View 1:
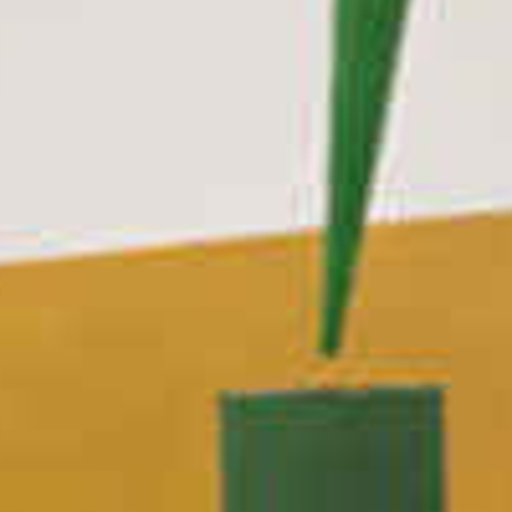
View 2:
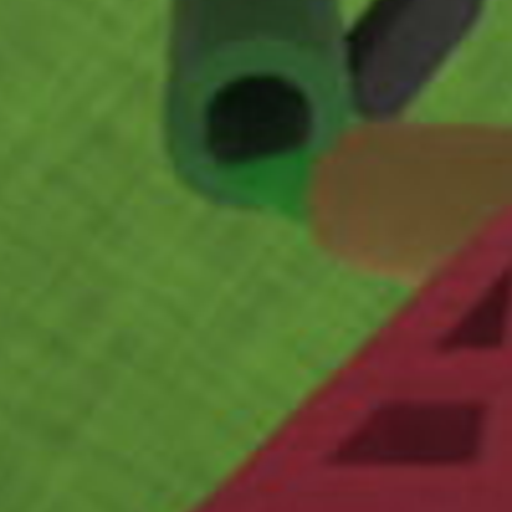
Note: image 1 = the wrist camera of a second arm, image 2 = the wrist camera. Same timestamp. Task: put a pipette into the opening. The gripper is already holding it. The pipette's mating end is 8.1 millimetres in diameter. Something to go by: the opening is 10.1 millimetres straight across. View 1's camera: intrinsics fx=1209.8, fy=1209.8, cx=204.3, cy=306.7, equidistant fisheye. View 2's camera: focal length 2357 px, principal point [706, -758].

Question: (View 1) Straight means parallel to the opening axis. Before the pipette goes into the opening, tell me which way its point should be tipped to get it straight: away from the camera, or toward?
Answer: Toward
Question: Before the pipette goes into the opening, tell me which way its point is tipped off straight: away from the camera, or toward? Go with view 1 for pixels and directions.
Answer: Away
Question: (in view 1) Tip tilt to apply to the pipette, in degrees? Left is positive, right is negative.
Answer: -8.5°
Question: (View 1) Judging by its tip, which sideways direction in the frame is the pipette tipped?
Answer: Left
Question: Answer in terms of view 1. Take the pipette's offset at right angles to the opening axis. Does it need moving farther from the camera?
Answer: No.
